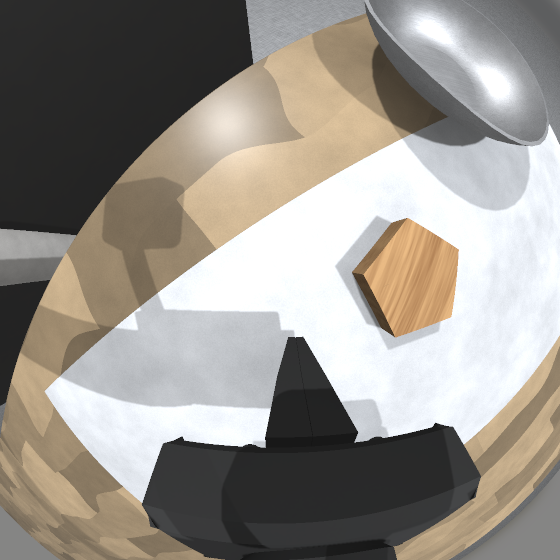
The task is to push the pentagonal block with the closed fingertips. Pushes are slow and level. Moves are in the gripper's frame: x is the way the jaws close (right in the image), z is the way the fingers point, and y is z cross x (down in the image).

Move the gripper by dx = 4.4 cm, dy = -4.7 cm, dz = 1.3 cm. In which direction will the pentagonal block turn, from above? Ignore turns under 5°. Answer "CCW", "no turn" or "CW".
CW

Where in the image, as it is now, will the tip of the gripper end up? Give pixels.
(374, 260)

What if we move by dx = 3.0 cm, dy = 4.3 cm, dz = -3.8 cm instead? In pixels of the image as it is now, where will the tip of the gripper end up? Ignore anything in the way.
(348, 443)

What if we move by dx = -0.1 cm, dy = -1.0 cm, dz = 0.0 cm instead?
(294, 333)

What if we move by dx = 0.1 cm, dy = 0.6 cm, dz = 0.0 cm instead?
(296, 356)

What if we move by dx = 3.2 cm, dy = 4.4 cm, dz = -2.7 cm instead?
(348, 429)

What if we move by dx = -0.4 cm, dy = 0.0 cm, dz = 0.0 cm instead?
(287, 348)

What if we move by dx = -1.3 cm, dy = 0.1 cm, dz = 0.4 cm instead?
(272, 347)

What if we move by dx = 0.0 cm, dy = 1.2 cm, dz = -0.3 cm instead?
(294, 367)
